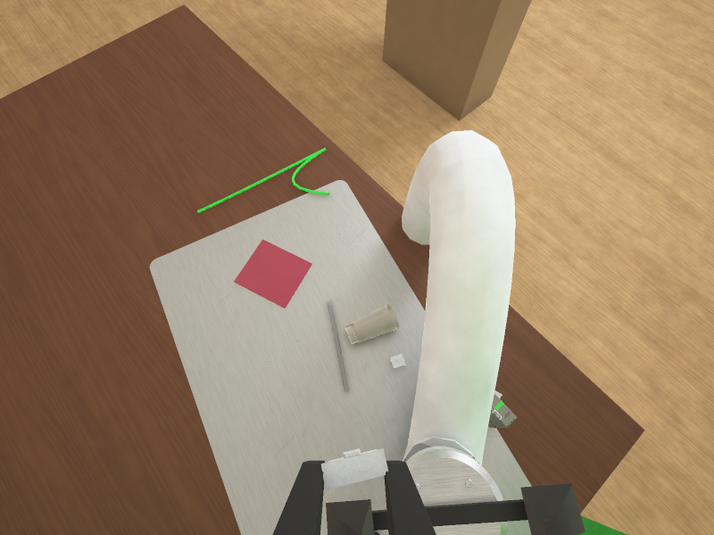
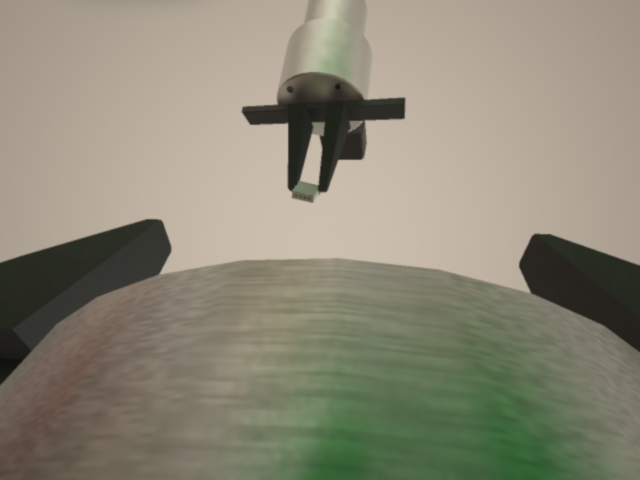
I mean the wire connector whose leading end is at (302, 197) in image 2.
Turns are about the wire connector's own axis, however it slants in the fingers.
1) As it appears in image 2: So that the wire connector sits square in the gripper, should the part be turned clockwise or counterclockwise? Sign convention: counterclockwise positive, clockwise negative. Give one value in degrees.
13
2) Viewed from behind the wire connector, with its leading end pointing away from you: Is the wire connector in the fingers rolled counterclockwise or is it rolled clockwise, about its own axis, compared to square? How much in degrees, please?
13 degrees counterclockwise
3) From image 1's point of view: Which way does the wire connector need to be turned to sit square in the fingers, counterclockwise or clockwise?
clockwise
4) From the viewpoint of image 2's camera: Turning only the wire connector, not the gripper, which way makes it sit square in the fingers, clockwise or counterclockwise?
counterclockwise
